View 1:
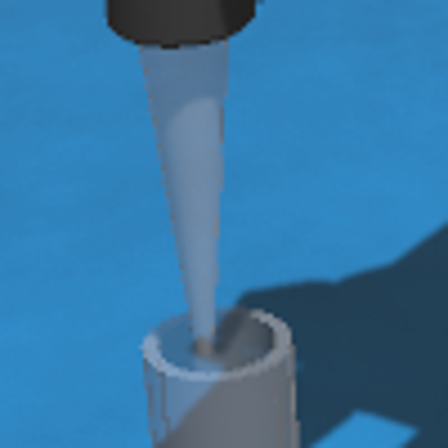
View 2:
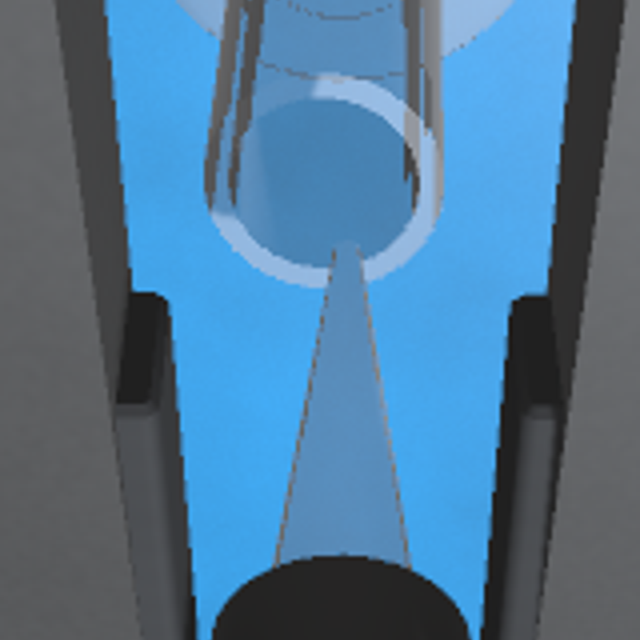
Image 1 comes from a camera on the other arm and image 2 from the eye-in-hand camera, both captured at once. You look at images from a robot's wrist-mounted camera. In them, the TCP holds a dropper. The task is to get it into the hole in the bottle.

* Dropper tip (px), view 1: (204, 352)
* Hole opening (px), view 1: (216, 342)
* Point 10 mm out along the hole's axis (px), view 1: (211, 280)
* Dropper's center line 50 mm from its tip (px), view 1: (181, 12)
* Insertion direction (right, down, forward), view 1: [0.09, 0.86, 0.50]
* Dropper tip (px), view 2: (347, 251)
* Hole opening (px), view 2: (323, 186)
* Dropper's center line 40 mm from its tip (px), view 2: (342, 559)
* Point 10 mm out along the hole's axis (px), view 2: (319, 252)
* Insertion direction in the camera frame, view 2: [0.02, -0.78, 0.63]
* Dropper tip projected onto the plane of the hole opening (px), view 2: (347, 239)
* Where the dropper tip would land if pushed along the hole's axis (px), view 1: (205, 363)

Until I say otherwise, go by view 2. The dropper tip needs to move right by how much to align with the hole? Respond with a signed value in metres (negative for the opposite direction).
-0.0024

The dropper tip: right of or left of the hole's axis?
Right

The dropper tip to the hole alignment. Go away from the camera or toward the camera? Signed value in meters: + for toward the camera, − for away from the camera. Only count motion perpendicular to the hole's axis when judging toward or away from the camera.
+0.0053

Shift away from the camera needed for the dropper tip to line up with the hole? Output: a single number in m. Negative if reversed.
-0.0053

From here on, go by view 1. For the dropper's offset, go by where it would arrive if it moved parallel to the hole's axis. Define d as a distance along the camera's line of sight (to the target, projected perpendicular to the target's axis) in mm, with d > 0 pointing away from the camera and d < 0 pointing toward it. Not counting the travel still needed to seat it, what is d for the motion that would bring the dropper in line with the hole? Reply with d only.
5.5

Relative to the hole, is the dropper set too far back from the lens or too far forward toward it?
Too far forward toward the lens, 5.5 mm.
